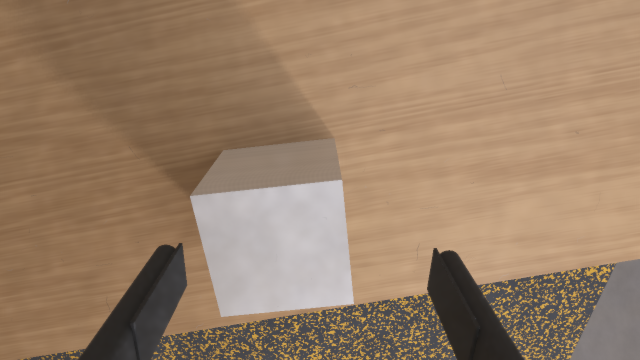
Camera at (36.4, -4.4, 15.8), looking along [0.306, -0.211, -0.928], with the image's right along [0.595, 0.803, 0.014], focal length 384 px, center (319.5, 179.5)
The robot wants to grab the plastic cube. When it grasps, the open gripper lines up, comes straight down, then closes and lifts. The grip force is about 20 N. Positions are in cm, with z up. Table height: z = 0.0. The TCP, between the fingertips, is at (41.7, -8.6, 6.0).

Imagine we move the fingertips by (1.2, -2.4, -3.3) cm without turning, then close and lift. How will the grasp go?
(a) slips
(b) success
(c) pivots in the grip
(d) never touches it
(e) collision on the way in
b

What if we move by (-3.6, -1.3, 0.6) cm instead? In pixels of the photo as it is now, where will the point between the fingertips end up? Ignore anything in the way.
(188, 212)

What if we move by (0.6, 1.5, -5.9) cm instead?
(345, 179)

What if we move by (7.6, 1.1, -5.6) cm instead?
(420, 292)

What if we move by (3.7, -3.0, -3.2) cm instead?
(306, 316)
